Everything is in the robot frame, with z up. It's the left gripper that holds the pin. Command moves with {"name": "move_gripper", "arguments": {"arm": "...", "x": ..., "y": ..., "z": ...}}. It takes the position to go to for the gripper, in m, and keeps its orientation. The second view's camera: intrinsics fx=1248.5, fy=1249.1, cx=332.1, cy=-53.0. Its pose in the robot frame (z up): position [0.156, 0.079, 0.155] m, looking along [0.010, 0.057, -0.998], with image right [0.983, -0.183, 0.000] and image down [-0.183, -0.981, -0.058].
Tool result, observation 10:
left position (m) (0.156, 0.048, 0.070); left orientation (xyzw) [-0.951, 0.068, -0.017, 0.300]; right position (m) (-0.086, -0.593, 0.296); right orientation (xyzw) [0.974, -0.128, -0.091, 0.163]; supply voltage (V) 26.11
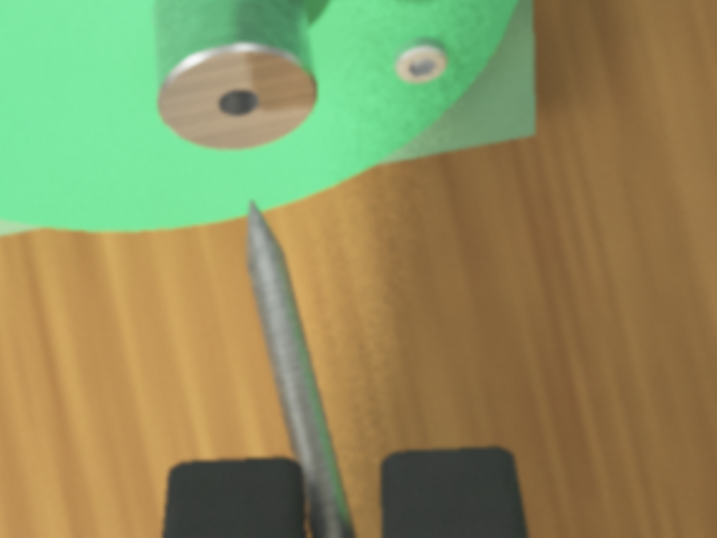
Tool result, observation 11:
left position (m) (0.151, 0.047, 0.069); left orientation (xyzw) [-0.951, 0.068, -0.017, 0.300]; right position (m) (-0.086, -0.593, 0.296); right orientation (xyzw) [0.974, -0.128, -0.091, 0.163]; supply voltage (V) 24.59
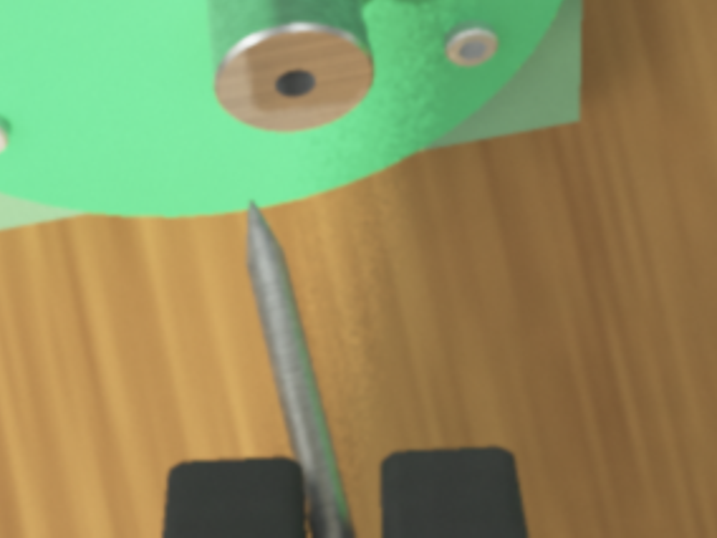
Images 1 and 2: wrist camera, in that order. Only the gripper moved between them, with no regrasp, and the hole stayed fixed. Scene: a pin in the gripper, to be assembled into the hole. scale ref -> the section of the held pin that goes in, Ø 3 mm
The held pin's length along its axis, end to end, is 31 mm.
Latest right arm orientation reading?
[0.974, -0.128, -0.091, 0.163]
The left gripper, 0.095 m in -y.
{"name": "move_gripper", "arguments": {"arm": "left", "x": 0.151, "y": -0.048, "z": 0.069}}
